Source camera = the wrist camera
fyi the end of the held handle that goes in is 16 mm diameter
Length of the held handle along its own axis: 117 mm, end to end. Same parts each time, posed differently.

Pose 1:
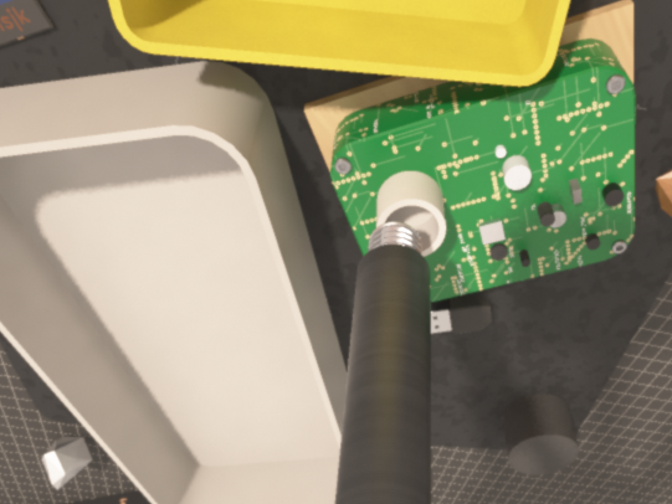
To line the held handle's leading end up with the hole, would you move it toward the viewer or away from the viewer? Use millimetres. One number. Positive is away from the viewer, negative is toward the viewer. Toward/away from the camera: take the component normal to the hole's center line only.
0.8

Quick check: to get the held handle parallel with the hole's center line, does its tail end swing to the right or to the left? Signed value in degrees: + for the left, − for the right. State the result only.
-2

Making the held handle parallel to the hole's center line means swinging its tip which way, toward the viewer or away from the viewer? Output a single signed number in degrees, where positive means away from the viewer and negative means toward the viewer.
0

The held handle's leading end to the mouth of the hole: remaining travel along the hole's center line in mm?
7.6 mm

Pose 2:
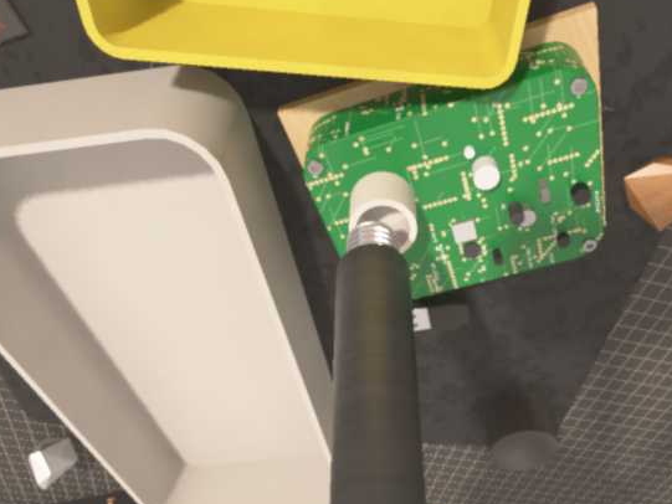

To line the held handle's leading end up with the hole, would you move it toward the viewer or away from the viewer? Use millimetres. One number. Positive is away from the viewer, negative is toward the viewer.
3.0

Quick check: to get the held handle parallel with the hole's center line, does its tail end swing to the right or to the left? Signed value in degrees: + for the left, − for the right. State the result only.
1

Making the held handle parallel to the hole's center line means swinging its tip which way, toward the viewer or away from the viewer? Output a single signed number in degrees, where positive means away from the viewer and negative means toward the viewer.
0

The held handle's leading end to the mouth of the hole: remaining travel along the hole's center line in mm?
11.1 mm

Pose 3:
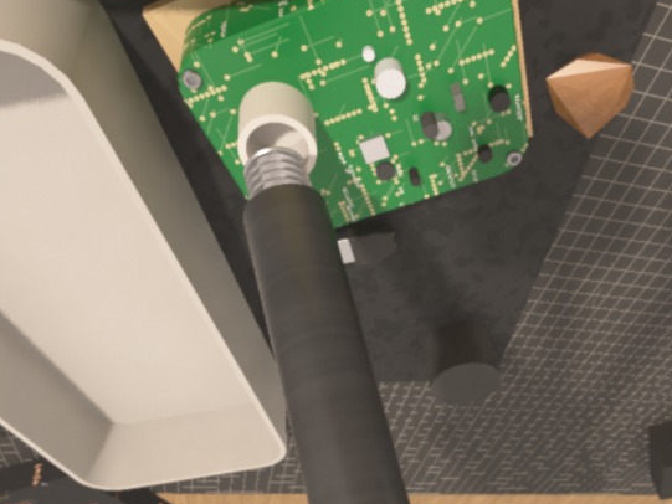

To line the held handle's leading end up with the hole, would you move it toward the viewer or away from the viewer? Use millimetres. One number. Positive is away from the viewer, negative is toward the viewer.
5.3

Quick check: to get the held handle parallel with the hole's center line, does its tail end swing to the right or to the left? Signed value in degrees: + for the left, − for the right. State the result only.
10

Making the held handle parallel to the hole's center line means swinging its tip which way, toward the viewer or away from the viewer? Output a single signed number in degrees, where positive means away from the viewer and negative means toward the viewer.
9

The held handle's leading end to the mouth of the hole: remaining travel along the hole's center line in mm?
15.6 mm

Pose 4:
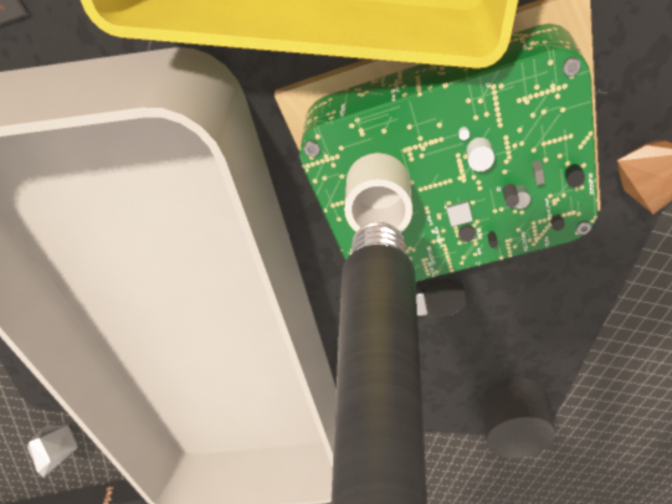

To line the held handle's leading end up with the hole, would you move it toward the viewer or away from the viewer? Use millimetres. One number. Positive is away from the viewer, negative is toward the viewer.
0.0

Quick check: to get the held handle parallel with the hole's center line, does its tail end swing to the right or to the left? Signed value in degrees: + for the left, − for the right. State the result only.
0

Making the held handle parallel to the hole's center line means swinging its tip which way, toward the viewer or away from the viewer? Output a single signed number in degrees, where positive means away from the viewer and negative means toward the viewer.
0

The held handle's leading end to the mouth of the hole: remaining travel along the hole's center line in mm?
17.3 mm

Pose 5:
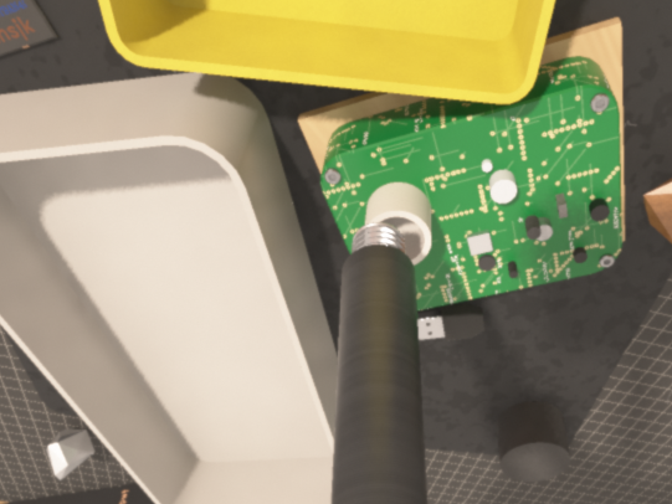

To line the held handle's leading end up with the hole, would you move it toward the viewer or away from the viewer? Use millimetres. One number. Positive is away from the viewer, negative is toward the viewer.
4.4

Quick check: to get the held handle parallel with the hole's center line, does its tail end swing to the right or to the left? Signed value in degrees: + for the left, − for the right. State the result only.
3

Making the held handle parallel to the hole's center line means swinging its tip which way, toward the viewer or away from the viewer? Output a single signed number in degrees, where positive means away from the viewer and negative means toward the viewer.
0

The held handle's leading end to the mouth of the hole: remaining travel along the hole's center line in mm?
8.6 mm

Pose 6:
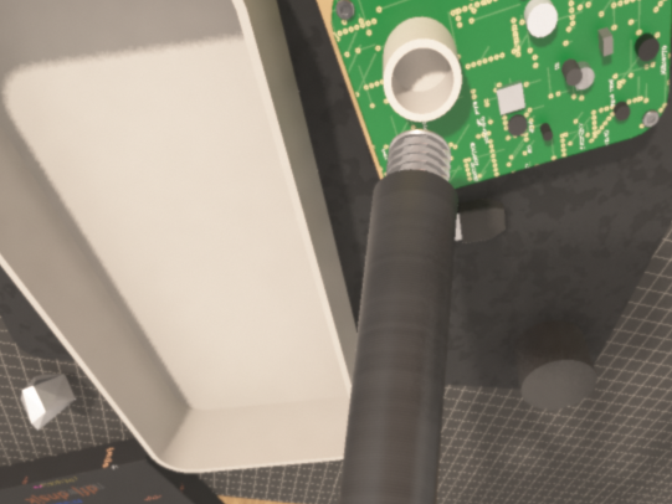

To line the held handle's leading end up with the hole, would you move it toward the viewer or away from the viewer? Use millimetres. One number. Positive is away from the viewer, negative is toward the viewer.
-5.5

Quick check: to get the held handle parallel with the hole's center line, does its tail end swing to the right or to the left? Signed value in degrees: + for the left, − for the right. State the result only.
-9

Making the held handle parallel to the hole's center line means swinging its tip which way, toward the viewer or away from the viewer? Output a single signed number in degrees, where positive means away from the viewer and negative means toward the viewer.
18

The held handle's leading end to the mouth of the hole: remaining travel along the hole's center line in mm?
26.5 mm

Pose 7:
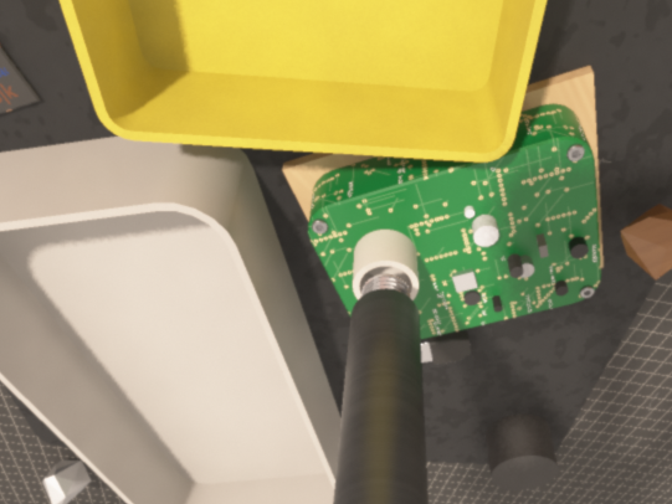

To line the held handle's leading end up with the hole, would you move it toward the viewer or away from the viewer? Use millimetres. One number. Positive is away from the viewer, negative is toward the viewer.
0.0

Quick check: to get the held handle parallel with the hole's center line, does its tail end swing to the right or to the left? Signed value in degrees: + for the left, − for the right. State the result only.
-1

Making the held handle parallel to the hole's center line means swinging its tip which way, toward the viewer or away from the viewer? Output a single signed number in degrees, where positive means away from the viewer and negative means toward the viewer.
-13

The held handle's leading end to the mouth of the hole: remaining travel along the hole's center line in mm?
3.8 mm

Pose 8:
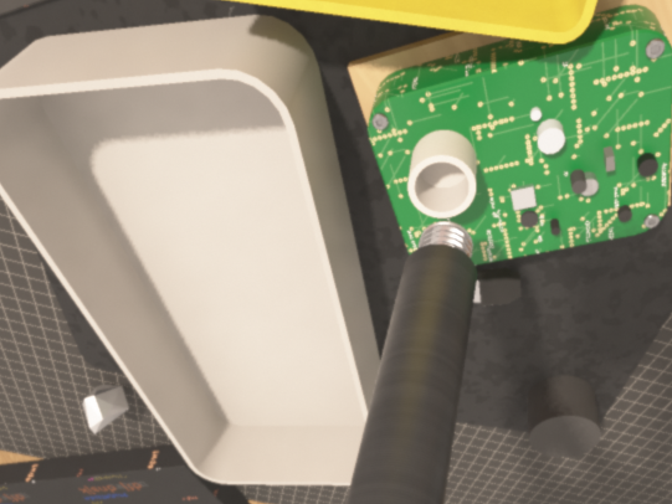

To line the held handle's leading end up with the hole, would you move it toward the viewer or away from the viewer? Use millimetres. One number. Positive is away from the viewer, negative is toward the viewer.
-4.5

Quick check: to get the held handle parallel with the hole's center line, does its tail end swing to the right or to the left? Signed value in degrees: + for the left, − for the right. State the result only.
-5

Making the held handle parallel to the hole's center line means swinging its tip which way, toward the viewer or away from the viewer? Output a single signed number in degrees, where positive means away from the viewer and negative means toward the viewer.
1

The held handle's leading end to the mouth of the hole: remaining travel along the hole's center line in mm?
22.0 mm
